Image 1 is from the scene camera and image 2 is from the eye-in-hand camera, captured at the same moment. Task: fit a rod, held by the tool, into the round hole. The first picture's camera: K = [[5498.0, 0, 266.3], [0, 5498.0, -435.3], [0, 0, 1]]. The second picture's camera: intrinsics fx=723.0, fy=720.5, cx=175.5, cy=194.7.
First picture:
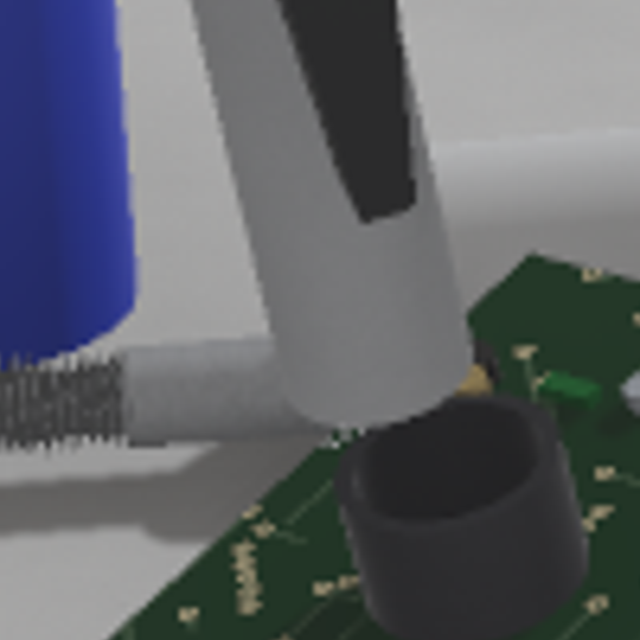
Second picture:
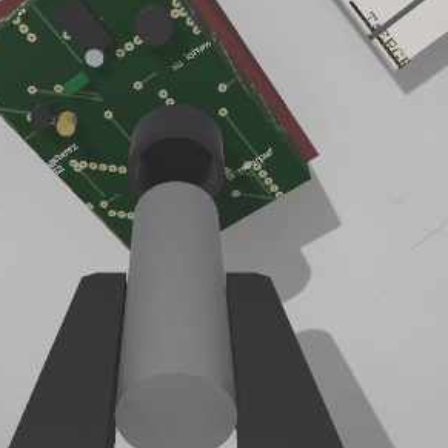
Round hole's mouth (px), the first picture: x=447, y=461
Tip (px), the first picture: x=378, y=369
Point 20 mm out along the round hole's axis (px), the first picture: x=392, y=260
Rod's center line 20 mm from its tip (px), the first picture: x=330, y=164
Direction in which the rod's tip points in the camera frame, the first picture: [0.20, 0.88, 0.43]
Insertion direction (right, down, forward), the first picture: [0.23, 0.88, 0.42]
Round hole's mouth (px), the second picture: x=175, y=173
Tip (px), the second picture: x=176, y=218
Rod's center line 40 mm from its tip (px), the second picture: x=176, y=372
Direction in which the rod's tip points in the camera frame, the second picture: [0.00, -0.51, 0.86]
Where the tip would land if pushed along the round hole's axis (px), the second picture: x=177, y=188
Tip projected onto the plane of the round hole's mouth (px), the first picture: x=408, y=476

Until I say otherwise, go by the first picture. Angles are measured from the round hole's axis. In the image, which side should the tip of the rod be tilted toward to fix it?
Right

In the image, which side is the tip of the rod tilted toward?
Left
